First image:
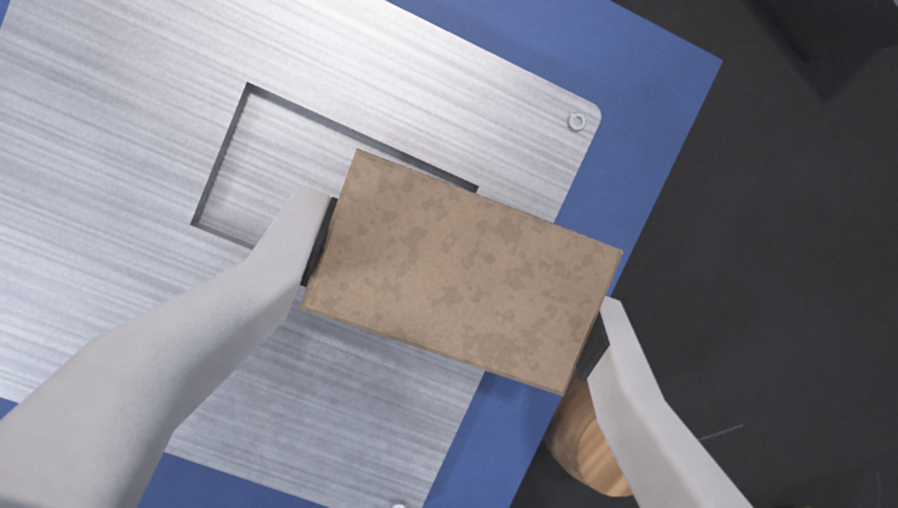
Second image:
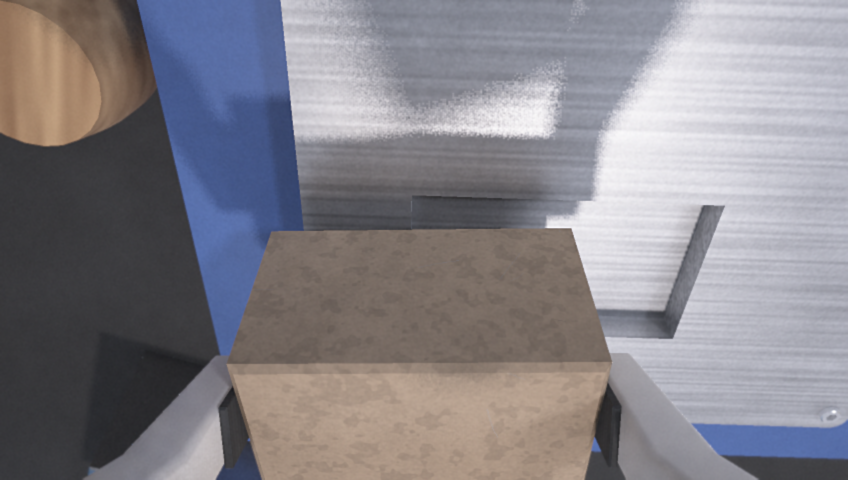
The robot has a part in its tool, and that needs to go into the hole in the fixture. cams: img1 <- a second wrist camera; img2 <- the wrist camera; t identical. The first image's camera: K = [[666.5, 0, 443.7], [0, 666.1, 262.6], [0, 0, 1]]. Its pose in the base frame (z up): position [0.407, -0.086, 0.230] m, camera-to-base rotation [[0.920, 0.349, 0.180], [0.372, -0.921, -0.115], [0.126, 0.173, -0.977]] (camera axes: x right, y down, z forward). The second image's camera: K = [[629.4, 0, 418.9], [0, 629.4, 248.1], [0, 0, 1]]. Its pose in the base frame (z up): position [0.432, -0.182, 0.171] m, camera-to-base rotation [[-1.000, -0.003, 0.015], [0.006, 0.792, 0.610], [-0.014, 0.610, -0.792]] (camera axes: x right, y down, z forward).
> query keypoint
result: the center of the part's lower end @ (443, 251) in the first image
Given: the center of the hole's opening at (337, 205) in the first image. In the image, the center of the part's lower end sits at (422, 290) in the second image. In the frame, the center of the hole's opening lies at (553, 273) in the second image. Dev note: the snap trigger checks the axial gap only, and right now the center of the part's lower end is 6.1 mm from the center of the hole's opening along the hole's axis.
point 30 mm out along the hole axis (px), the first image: (332, 219)
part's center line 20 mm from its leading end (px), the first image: (455, 267)
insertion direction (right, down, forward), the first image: [-0.13, -0.17, 0.98]
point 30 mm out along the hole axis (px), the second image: (582, 392)
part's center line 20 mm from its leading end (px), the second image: (421, 369)
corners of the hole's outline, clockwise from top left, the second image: (411, 195), (725, 205), (672, 339), (408, 330)
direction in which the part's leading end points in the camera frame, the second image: [0.01, -0.61, 0.79]
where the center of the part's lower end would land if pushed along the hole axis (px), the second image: (422, 270)
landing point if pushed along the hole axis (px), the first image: (440, 247)
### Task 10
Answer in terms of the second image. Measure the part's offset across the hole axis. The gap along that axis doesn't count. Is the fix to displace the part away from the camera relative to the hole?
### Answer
Yes
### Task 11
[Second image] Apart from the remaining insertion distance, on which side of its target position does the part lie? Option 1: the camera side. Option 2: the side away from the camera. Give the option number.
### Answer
1
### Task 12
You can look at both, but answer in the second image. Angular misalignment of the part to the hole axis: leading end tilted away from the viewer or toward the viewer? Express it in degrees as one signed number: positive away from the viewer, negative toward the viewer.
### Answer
0
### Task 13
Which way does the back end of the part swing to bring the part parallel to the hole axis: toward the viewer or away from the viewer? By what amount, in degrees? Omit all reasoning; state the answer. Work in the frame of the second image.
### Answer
0°
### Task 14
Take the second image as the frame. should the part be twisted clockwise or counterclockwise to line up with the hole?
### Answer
clockwise
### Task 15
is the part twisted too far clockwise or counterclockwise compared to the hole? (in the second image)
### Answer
counterclockwise
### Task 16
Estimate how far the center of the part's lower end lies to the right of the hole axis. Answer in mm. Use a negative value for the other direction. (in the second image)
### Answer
-25.7
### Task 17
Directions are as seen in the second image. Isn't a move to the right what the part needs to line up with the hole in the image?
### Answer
Yes
